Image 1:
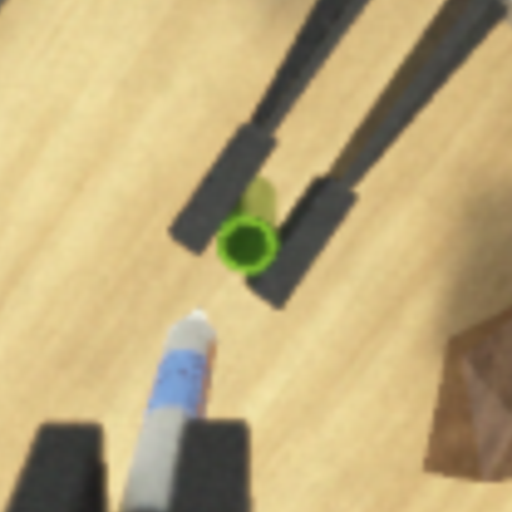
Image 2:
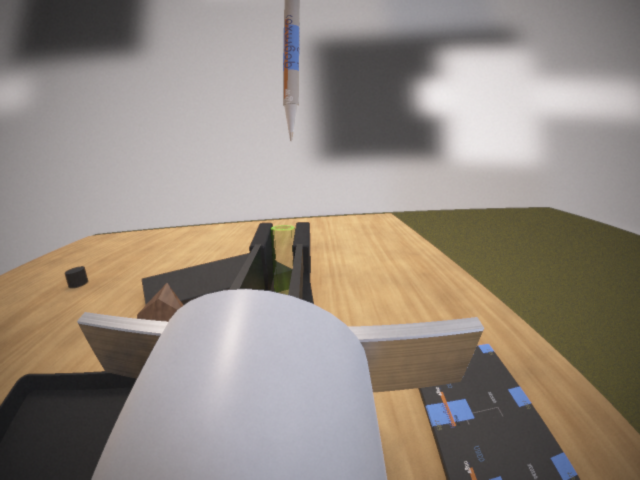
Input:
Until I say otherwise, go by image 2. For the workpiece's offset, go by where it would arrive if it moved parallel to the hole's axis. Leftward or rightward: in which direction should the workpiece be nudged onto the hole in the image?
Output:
Leftward
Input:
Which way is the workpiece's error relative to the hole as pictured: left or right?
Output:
Right
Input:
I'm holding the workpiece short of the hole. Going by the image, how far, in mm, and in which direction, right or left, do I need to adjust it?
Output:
4.6 mm, left
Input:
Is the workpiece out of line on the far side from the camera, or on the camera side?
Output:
On the far side from the camera, 4.3 mm.
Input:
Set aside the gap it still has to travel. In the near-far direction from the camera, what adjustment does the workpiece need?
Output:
Move it nearer the camera.
